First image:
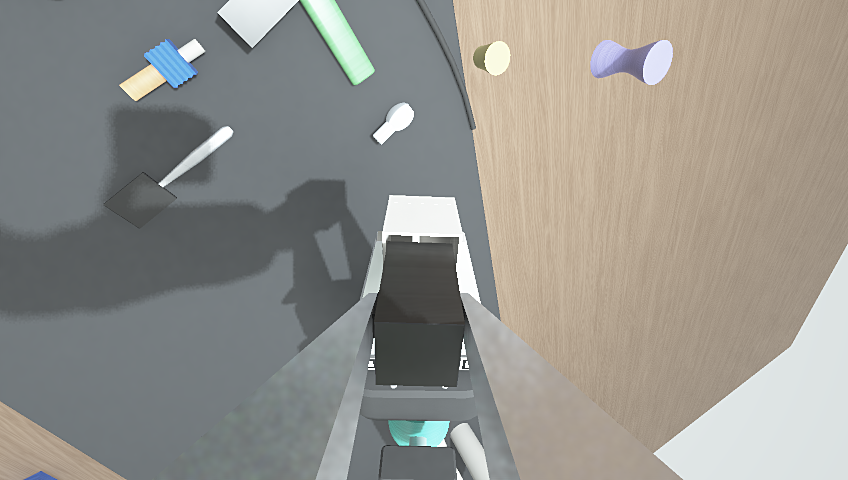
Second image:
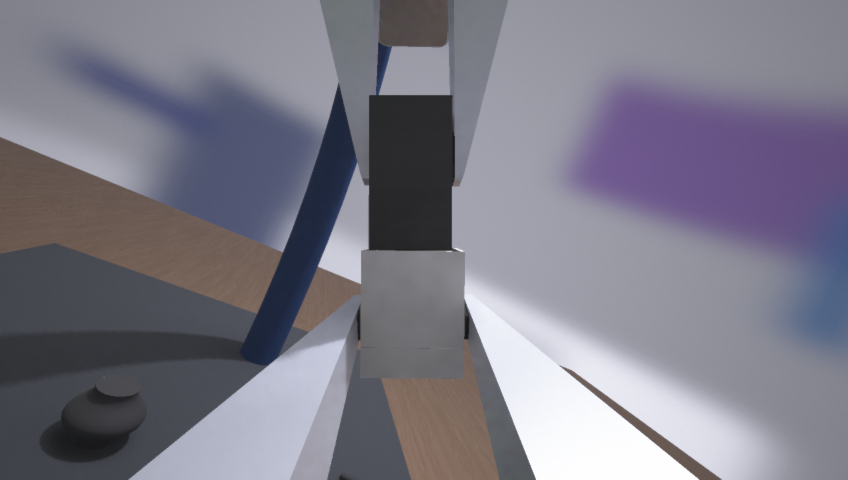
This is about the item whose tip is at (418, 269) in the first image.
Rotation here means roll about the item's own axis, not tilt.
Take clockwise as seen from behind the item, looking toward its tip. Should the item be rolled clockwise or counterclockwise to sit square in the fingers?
Counterclockwise
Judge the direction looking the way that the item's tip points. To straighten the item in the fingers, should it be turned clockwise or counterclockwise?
Counterclockwise
